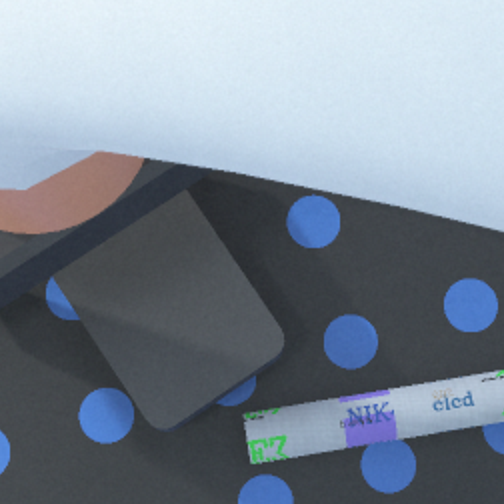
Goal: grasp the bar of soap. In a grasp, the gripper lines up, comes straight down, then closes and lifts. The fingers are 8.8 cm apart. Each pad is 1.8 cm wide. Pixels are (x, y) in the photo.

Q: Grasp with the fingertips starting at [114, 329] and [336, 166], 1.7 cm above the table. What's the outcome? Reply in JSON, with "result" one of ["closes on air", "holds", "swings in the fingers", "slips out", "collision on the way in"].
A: {"result": "collision on the way in"}
